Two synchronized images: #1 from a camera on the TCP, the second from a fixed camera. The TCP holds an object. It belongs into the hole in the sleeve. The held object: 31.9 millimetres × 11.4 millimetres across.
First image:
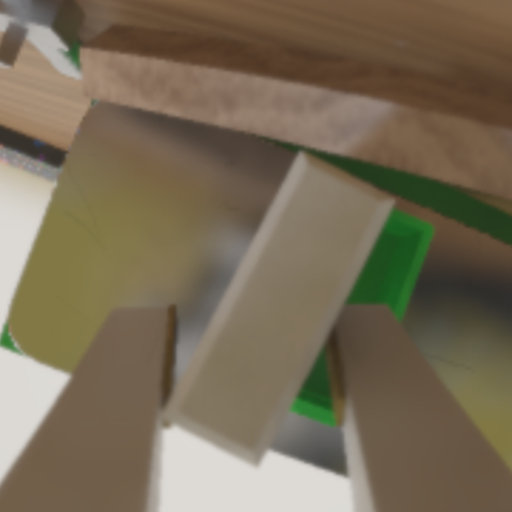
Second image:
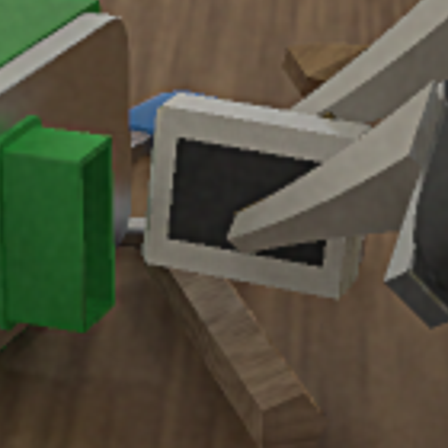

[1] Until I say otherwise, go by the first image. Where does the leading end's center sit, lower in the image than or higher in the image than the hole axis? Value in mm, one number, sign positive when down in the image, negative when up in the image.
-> 3.0

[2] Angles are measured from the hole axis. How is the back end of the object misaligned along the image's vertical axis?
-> Tilted up

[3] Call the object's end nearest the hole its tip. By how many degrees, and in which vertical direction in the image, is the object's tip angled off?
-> 7° down

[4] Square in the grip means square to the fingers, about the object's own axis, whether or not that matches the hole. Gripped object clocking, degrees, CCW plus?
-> -28°

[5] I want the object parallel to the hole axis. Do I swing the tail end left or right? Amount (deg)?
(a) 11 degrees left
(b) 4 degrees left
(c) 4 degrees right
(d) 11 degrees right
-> c

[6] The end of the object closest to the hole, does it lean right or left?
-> It leans right.

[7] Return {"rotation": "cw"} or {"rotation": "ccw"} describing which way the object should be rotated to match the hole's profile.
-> {"rotation": "ccw"}
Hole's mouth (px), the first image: (355, 311)
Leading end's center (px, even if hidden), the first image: (264, 332)
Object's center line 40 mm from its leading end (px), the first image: (280, 306)
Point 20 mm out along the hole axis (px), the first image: (386, 315)
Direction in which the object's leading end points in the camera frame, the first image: [-0.02, 0.08, 1.00]
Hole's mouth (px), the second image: (97, 235)
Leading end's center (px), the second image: (155, 176)
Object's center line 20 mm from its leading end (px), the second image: (254, 194)
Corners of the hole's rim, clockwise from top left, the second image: (82, 166), (108, 145), (112, 300), (86, 324)
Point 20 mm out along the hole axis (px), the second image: (193, 249)
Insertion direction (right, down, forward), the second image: [-0.92, -0.12, 0.37]
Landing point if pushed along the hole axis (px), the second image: (124, 171)
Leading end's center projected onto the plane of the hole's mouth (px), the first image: (259, 330)

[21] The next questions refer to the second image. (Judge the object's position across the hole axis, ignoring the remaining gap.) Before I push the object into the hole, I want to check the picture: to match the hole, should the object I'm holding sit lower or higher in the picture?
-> lower

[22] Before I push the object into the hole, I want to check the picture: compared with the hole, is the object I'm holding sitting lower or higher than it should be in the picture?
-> higher
